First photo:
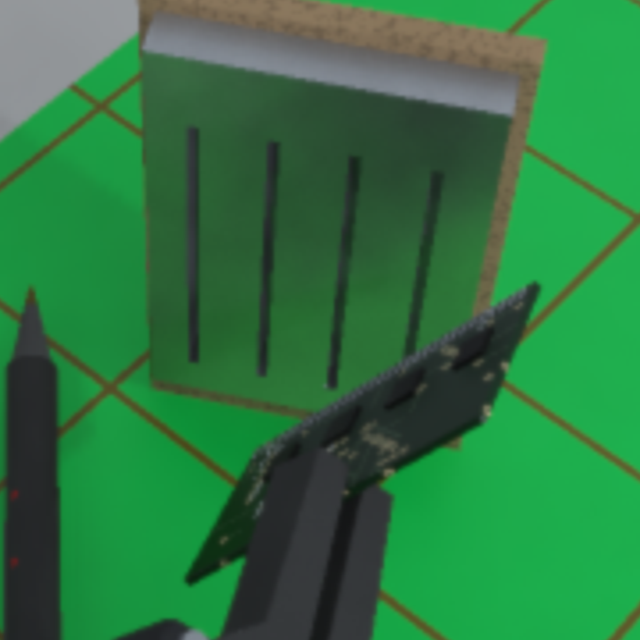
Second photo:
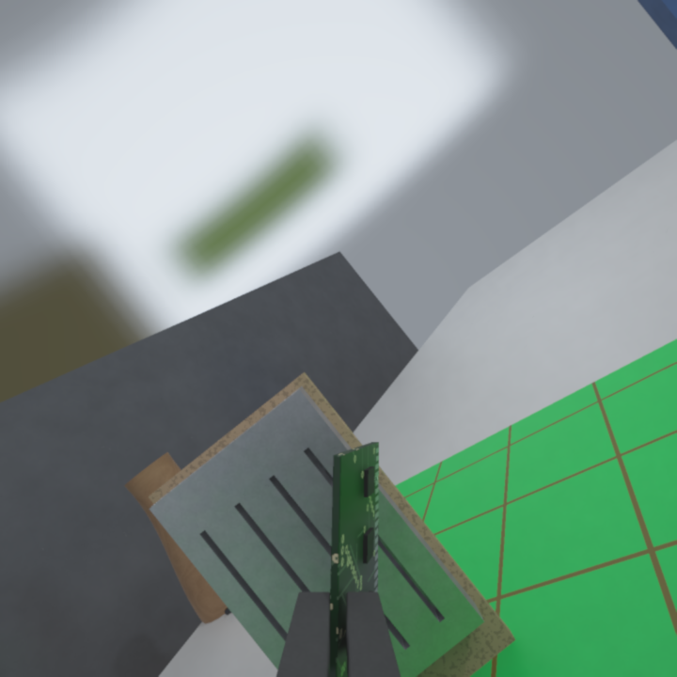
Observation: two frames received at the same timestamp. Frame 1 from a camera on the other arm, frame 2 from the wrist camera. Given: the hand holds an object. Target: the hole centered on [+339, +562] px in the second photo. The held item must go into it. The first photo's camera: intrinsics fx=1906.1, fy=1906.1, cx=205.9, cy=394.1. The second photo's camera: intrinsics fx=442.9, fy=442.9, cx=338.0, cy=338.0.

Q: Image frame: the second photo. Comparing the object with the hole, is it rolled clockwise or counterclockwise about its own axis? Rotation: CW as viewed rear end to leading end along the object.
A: clockwise
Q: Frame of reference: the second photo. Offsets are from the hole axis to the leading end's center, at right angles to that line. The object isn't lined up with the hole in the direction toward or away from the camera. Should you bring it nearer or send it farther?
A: Farther
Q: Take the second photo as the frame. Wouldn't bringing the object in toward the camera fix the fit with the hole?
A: No
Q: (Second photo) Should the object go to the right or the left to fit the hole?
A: It should go to the left.
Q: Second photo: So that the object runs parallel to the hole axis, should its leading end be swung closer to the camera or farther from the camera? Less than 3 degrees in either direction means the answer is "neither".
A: closer
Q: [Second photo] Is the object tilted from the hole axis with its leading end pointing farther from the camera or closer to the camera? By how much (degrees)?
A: 10 degrees farther
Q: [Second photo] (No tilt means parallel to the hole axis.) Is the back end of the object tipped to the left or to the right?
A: left
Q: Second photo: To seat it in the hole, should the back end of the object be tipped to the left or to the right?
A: right
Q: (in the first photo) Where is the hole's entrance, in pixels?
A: (342,282)
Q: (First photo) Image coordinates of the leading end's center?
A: (389,372)
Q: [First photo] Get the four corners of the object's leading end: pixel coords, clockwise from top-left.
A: (260,445), (529,282), (536,290), (266,452)
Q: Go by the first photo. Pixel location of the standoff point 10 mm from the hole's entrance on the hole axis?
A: (330,329)
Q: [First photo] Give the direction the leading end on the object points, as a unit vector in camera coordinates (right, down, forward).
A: [0.35, -0.57, 0.75]
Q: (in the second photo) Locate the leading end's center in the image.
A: (374,568)
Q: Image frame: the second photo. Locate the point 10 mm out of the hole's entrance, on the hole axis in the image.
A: (339,581)
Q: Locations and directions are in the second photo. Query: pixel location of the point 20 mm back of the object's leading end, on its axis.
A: (355,601)
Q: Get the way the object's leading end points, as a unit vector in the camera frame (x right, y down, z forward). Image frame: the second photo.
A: [0.29, 0.15, 0.95]
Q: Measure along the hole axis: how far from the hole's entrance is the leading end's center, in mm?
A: 15.7 mm
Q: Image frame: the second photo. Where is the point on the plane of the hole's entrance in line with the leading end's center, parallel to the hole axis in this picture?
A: (370,540)
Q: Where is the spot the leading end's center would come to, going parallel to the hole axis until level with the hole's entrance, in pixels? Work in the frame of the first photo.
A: (406,297)
